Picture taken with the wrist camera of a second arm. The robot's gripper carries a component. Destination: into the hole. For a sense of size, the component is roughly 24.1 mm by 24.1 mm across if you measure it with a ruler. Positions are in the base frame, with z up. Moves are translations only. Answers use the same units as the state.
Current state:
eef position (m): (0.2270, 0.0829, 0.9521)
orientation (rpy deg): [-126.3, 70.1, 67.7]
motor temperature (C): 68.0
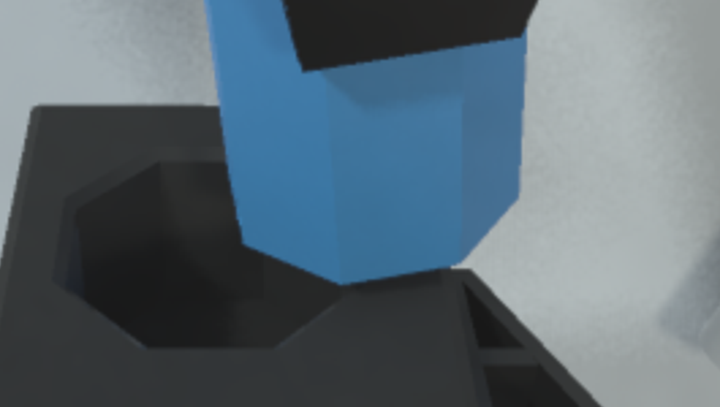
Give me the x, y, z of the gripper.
(0.2270, 0.0829, 0.9521)
